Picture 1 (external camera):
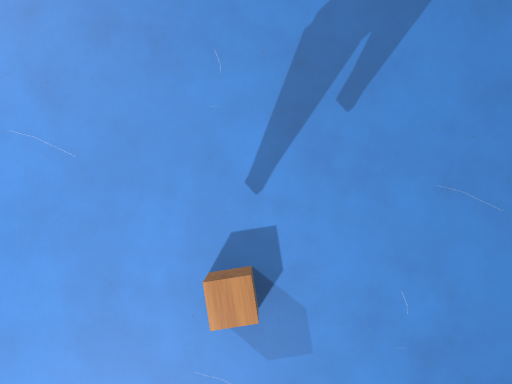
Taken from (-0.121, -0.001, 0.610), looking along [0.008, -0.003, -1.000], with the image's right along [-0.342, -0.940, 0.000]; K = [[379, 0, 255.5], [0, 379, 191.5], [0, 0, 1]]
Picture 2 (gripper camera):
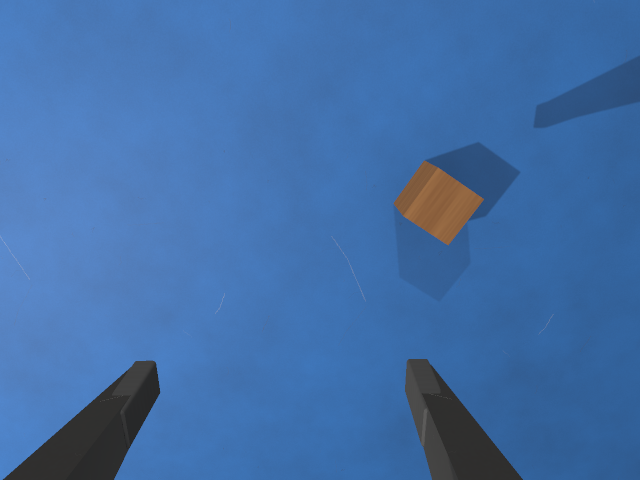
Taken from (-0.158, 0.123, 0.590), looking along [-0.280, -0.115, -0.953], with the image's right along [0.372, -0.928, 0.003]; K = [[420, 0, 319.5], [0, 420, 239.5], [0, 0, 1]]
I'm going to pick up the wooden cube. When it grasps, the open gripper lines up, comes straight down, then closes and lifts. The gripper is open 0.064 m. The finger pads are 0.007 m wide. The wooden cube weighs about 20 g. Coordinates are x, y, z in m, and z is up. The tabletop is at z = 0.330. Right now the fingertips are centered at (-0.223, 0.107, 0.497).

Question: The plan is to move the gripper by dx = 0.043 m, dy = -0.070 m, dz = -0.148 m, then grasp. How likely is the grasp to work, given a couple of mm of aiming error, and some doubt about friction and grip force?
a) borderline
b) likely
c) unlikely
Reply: b
